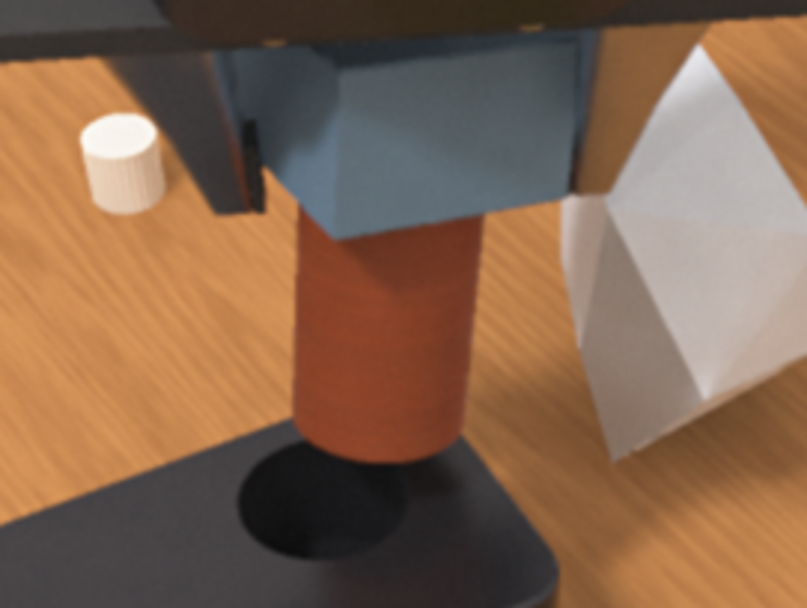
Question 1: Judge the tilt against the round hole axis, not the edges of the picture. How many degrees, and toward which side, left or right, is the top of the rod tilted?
7 degrees, right
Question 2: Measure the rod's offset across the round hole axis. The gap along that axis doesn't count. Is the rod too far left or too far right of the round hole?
right
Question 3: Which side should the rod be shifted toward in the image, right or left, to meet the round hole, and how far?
Left, 11 mm
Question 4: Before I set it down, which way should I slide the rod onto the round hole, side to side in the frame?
Left
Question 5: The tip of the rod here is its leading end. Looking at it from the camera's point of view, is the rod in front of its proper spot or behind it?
behind
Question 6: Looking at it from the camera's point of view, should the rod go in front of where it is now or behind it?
front
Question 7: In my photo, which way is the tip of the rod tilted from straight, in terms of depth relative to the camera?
Toward the camera
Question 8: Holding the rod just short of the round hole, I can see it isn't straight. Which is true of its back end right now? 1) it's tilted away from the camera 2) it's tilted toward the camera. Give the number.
1
